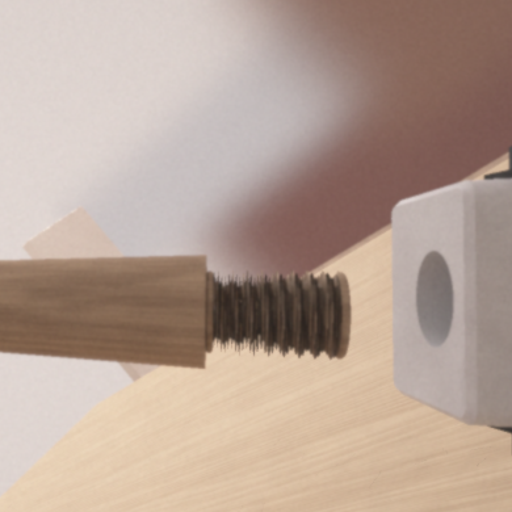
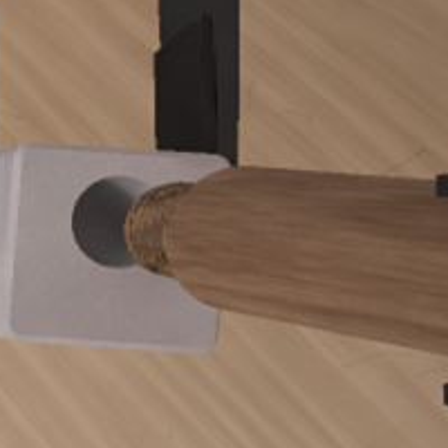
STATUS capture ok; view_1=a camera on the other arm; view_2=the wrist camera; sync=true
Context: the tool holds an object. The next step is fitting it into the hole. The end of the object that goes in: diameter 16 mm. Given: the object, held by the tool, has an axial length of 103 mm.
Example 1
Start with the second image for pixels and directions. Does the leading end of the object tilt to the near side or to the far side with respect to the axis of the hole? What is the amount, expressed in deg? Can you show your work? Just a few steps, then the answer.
Leading end at [171, 229]
50 mm back along its center line: [349, 254]
If it were straight, that would be at [362, 220]
The difference has a component of 13.1 px to the near side
At about 8.35 px/mm, that's 13.1 / 8.35 = 1.6 mm
Its tail end leans asin(1.6 / 50) = 2° that way, so its leading end points to the far side
Answer: 2° to the far side
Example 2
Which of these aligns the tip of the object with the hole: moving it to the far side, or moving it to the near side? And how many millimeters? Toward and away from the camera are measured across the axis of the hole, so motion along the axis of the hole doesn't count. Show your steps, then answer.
The second image: leading end at [171, 229], hole at [118, 222]
The first image: leading end at [343, 315], hole at [433, 298]
Let g be the gap along the axis, d the offset away from the second image's camera, and s the offset downward in the second image
s ≈ 1.8 mm
In the second image it looks 7.8 mm out along the axis: 0.39 g + 0.92 d - 0.01 s = 7.8
In the first image it looks 13.3 mm out along the axis: 0.95 g - 0.03 d + 0.32 s = 13.3
Solving: g = 13.5 mm, d = 2.8 mm
Answer: 2.8 mm to the near side
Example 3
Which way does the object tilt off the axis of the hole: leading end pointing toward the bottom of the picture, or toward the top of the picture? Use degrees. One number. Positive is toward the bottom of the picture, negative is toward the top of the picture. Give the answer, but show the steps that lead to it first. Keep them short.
Leading end at [171, 229]
50 mm back along its center line: [349, 254]
If it were straight, that would be at [362, 220]
The difference has a component of 33.5 px toward the bottom of the picture
At about 8.1 px/mm, that's 33.5 / 8.1 = 4.1 mm
Its tail end leans asin(4.1 / 50) = 5° that way, so its leading end points toward the top of the picture
Answer: -5
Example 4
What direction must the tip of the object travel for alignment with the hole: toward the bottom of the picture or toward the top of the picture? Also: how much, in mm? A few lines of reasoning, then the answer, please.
Leading end at [171, 229], hole at [118, 222]
Gap along the axis ≈ 13.6 mm
Pushed straight in, it lands at [135, 231]
Its miss has a component of 10.0 px toward the bottom of the picture
Scale that way ≈ 5.66 px/mm
Offset = 10.0 / 5.66 = 1.8 mm
Answer: 1.8 mm up
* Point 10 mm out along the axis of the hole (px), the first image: [368, 299]
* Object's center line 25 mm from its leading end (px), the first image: [195, 311]
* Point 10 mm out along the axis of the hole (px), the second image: [144, 220]
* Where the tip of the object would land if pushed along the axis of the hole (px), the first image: [430, 316]
